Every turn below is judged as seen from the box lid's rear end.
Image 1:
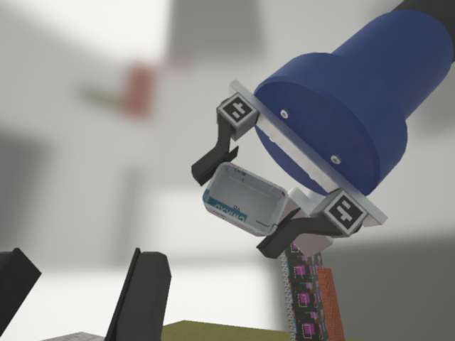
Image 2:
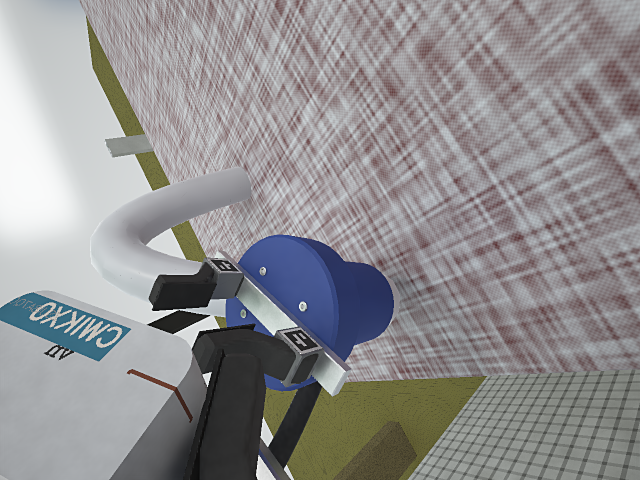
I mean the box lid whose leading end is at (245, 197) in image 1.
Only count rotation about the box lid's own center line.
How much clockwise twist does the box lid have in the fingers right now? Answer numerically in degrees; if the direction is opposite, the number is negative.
20.9
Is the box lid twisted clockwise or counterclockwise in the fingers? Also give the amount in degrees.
clockwise, 20.9 degrees
